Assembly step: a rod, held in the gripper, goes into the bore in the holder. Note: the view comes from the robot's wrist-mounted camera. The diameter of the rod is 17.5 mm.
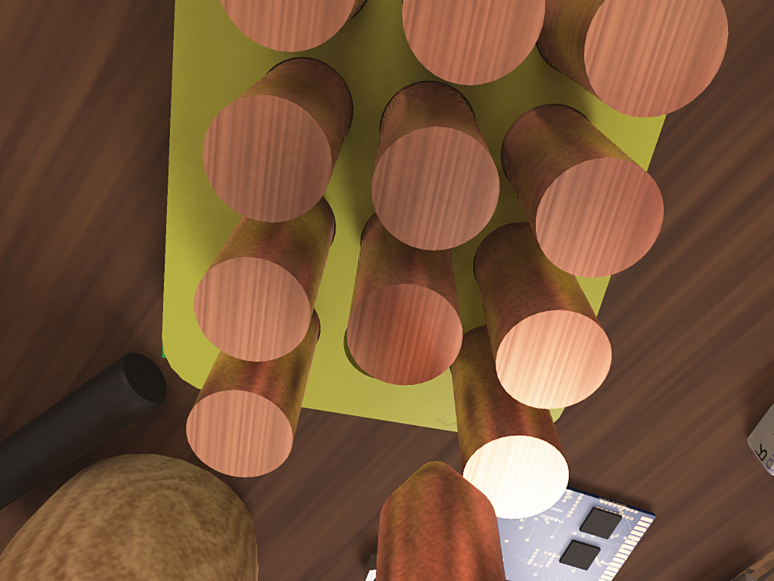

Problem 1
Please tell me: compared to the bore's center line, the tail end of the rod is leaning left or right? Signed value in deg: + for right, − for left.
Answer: -1

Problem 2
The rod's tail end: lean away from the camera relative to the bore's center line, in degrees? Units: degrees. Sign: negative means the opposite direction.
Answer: 0

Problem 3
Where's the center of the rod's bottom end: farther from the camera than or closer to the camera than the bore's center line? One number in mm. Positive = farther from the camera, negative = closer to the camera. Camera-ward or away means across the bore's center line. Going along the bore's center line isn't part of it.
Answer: +1.6

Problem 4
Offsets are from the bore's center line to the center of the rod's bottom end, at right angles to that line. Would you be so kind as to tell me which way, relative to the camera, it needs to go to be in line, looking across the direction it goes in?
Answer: Toward the camera

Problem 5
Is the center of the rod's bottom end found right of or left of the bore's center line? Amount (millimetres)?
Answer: Right, 9.4 mm
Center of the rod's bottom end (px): [435, 475]
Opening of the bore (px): [385, 344]
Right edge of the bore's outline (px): [427, 344]
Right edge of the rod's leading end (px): [454, 476]
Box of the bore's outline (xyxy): [343, 306, 427, 379]
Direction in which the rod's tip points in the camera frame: [0.04, -0.43, 0.90]
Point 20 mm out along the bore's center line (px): [382, 396]
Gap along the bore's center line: 40.3 mm
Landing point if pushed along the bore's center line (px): [428, 350]
